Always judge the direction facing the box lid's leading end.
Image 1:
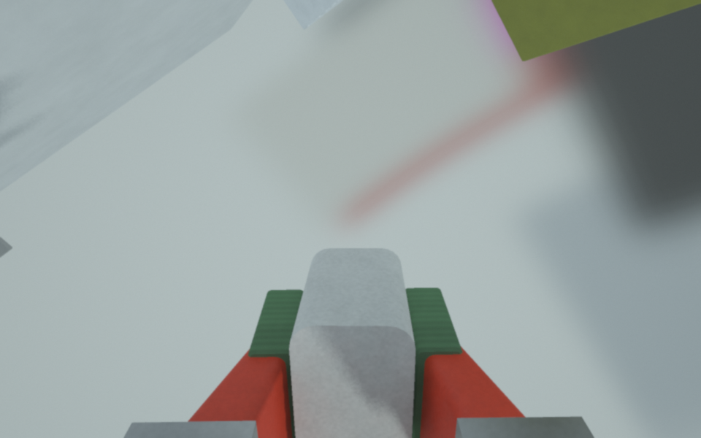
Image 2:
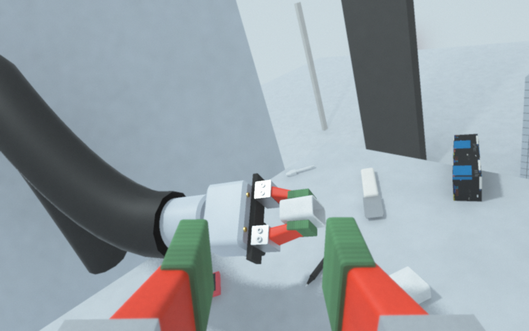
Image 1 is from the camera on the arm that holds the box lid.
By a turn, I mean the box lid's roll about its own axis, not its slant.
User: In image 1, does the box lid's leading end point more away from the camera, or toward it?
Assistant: away
